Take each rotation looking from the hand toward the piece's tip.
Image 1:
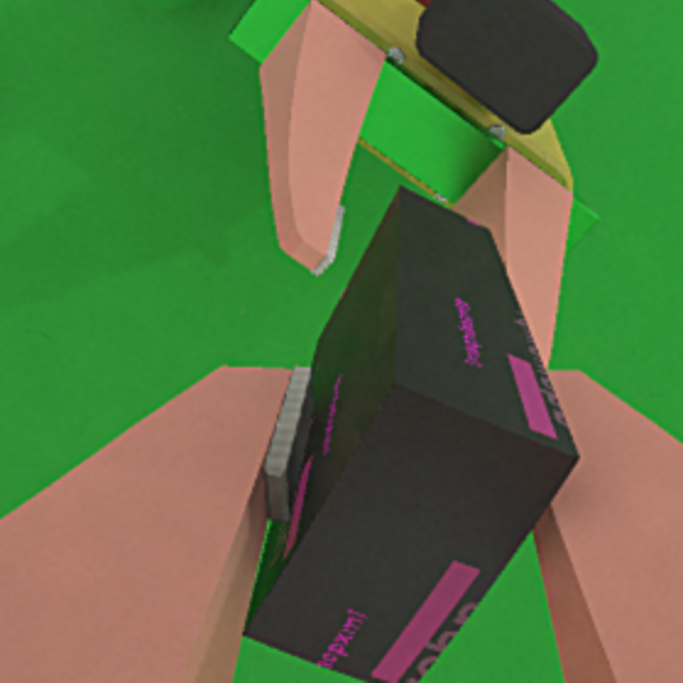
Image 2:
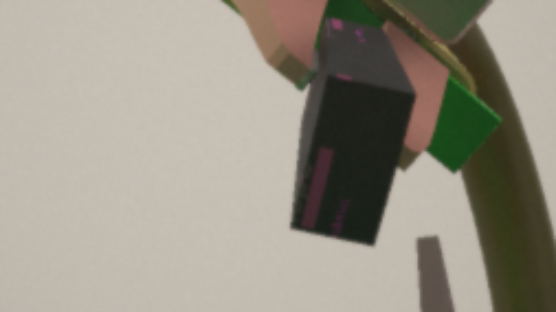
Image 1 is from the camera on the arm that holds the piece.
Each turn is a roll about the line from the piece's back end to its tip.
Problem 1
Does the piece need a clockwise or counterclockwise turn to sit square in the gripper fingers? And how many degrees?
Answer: Counterclockwise, 26.4°

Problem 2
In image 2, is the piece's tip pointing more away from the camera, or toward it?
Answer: Toward

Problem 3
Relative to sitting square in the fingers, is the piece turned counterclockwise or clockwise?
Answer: Clockwise
